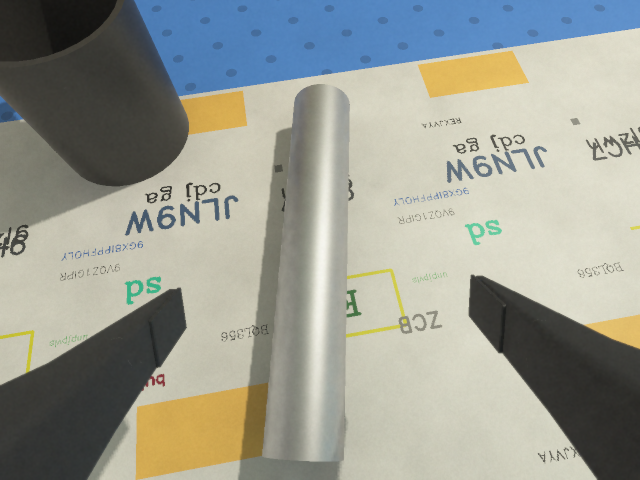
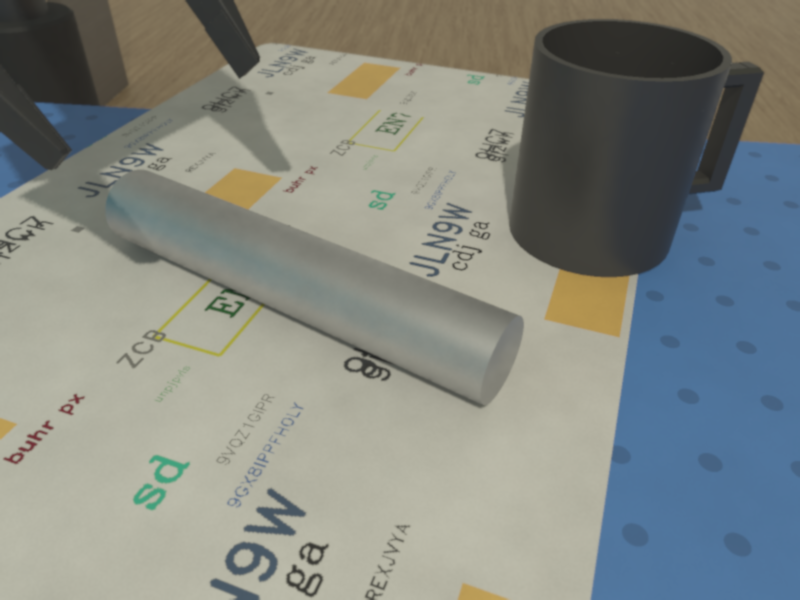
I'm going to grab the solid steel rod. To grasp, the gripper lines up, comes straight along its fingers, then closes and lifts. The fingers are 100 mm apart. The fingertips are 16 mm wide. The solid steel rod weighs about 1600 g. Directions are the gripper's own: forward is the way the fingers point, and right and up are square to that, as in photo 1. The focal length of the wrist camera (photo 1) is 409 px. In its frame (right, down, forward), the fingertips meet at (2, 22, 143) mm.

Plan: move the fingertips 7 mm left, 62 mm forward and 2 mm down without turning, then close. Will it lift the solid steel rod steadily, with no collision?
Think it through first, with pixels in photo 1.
Open fingertips: (210, 259) and (410, 250)
Their height above the table: 35 mm
Way in: clear.
The fingers overlap it by 8 mm from their tips.
They meet a corner or a slope.
That's too steep for friction to hold.
Answer: No.

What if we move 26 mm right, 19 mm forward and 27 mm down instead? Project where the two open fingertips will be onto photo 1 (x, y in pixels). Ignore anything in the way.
(270, 344) and (512, 334)

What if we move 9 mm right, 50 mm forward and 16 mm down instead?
(241, 293) and (450, 284)

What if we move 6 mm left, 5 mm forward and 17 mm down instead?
(178, 343) and (445, 332)

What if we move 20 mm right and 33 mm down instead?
(249, 387) and (519, 376)

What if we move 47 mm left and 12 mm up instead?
(42, 280) and (332, 267)

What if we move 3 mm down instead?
(184, 315) and (467, 303)

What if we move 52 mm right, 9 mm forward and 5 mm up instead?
(331, 279) and (604, 267)

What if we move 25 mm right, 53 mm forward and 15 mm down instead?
(273, 287) and (479, 278)
